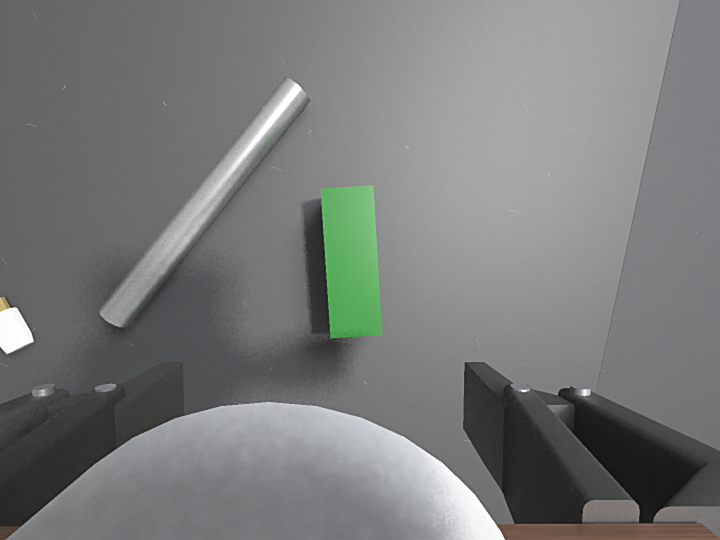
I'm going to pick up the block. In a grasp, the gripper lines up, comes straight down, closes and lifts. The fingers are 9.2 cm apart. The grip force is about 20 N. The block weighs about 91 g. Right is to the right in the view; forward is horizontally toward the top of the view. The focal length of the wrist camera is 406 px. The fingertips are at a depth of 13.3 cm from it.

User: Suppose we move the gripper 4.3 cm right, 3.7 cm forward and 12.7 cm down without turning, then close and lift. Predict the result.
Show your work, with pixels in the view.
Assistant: Open fingertips: (334, 263) and (478, 264)
Their height above the table: 1.2 cm
Way in: a finger hits the block at (331, 285).
Answer: A finger hits the block on the way in.
